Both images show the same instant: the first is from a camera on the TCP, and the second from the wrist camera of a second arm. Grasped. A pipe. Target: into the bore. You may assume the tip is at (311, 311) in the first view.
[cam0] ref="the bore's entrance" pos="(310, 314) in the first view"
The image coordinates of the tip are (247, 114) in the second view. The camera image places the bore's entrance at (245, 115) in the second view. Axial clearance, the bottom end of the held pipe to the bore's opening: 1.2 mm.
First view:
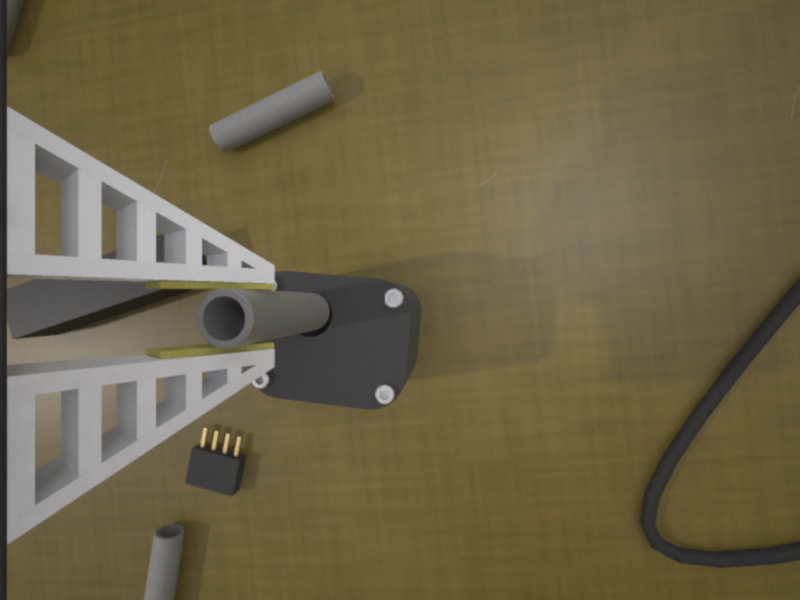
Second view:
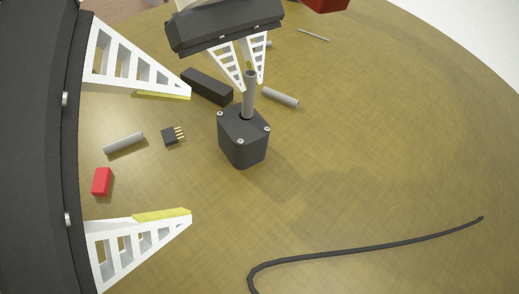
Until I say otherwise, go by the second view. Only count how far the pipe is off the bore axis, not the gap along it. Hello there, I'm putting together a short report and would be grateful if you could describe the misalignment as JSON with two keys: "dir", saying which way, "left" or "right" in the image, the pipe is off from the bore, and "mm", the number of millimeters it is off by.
{"dir": "right", "mm": 1.2}
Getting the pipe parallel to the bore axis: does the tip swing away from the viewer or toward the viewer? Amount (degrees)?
0°
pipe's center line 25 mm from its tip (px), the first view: (278, 314)
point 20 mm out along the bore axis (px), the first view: (284, 317)
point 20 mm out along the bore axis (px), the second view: (246, 100)
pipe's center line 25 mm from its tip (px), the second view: (248, 95)
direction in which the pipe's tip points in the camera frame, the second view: [-0.09, 0.59, 0.80]
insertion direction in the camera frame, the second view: [-0.09, 0.59, 0.80]
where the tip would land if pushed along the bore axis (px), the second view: (247, 115)
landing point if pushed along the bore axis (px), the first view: (312, 311)
